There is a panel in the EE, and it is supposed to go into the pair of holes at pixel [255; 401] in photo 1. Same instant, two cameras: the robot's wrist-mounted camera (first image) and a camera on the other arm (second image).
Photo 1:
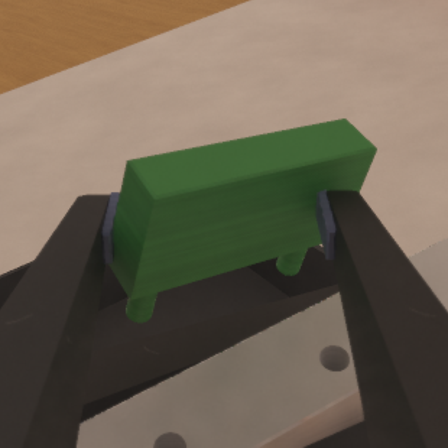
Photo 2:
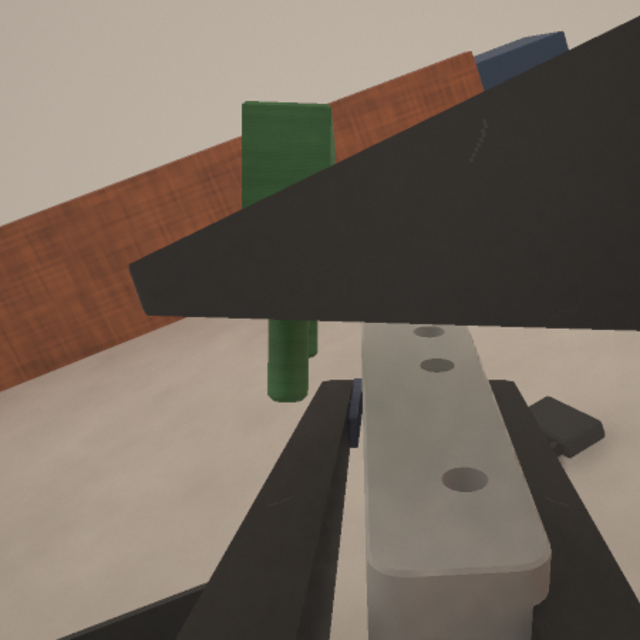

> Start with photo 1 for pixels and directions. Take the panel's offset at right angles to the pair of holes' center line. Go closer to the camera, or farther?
Closer.
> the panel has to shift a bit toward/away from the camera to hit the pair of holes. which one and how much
toward, 19.8 mm
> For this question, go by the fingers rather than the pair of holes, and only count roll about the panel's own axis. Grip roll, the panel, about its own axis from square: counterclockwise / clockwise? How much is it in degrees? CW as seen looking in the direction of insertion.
30.8° counterclockwise
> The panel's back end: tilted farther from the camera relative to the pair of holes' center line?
yes
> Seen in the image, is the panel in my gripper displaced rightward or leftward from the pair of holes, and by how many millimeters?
Leftward, 7.0 mm
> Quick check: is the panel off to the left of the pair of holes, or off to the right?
It's off to the left.
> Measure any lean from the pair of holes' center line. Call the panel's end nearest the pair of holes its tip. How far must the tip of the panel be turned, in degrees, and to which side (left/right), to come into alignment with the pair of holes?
13.4 degrees, right
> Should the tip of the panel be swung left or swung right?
It should be swung right.
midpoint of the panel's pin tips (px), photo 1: (216, 290)
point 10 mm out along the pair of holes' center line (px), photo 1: (256, 367)
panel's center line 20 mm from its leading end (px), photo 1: (242, 211)
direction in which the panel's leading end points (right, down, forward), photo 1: [-0.21, 0.81, 0.54]
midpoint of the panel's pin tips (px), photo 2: (296, 375)
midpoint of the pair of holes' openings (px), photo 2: (449, 414)
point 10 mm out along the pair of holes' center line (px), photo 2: (449, 345)
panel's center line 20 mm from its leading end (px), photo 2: (297, 228)
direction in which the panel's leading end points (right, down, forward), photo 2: [-0.02, 1.00, 0.08]
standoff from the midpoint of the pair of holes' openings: 4.6 mm
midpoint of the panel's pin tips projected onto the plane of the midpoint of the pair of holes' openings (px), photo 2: (298, 405)
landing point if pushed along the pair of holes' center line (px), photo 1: (217, 306)
